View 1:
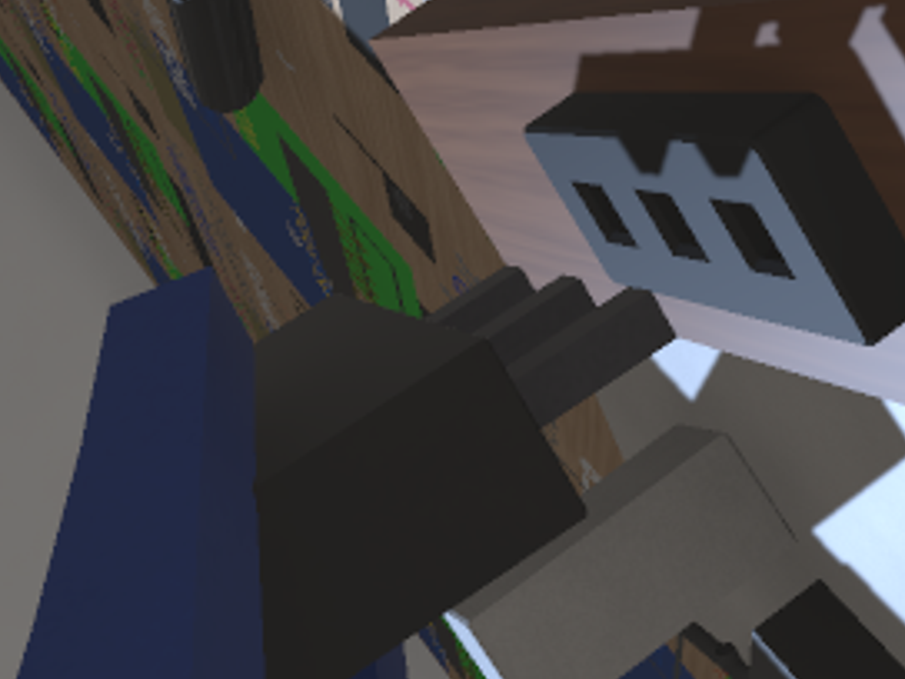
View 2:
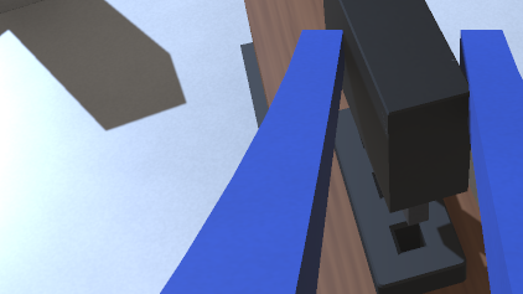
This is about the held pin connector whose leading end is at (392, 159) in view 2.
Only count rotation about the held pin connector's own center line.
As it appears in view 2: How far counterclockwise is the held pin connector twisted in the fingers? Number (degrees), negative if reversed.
18.7
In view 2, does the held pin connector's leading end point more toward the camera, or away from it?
away
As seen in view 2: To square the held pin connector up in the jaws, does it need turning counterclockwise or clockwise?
clockwise
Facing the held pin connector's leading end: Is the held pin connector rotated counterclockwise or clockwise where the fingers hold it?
clockwise
